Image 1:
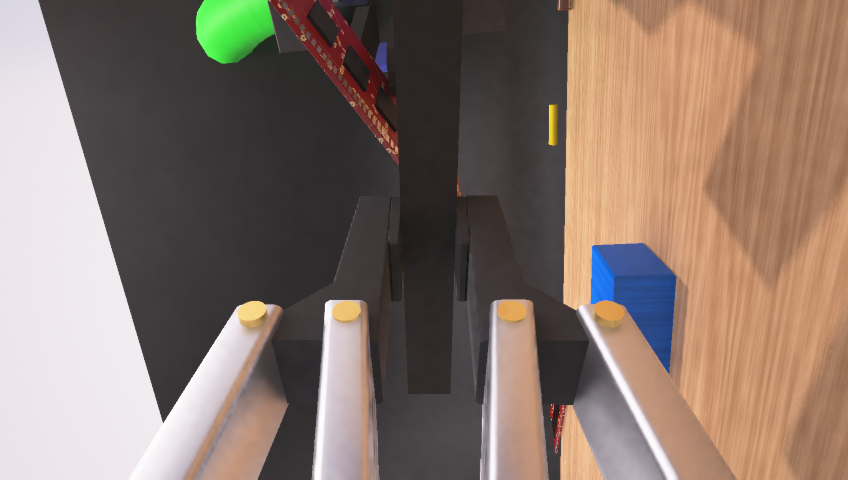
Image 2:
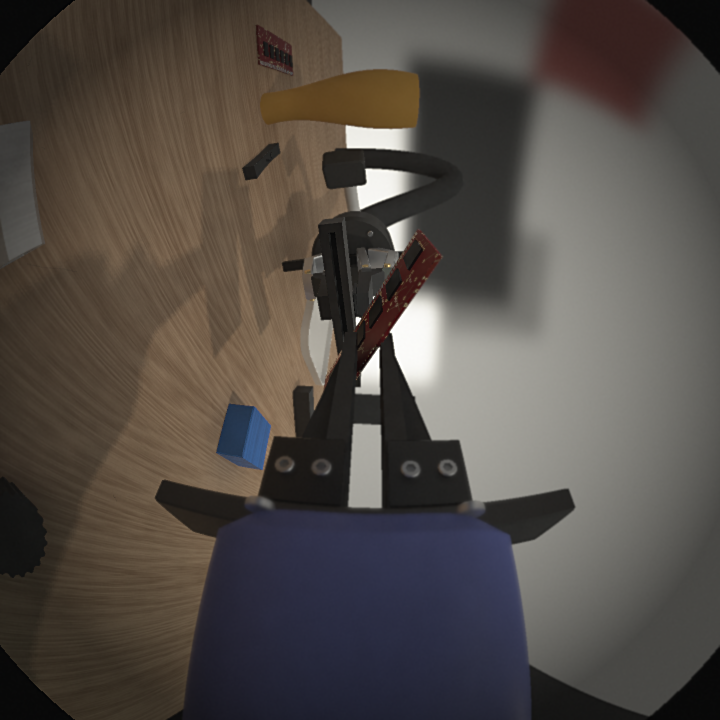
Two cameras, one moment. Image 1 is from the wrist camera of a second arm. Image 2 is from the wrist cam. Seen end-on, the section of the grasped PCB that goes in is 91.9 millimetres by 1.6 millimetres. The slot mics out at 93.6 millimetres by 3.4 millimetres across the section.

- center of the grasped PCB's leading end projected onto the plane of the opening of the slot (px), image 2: (367,297)
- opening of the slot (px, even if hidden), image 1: (426,196)
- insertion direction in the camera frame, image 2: [0.03, -0.61, 0.79]
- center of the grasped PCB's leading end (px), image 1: (370,125)
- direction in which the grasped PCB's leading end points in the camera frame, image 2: [0.02, -0.61, 0.80]
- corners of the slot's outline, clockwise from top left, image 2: (328,234), (335,233), (353,379), (348,379)

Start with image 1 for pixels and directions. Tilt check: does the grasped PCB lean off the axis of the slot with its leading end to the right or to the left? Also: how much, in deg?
right, 1°

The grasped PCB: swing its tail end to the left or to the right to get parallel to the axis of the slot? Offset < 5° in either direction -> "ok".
ok
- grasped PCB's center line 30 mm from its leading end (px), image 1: (377,82)
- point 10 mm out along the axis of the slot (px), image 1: (426,175)

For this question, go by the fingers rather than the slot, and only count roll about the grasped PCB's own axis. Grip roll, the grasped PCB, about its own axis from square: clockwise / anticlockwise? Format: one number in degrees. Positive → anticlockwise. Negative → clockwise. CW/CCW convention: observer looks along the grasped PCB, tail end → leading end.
-28
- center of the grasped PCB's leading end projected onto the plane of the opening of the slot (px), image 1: (364,157)

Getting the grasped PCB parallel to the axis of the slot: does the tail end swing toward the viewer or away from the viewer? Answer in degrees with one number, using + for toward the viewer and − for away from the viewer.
0
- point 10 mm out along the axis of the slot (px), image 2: (340,325)
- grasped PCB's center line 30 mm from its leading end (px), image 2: (366,348)
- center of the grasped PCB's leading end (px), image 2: (366,312)
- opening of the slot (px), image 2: (342,316)

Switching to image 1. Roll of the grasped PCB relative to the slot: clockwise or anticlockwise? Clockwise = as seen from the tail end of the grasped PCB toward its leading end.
clockwise

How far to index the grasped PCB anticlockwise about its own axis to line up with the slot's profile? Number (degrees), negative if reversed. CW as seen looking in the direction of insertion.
+33

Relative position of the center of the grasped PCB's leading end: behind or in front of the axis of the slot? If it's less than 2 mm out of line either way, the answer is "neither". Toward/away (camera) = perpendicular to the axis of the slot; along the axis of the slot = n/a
in front

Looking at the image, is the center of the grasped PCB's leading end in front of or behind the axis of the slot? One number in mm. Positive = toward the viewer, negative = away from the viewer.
+9
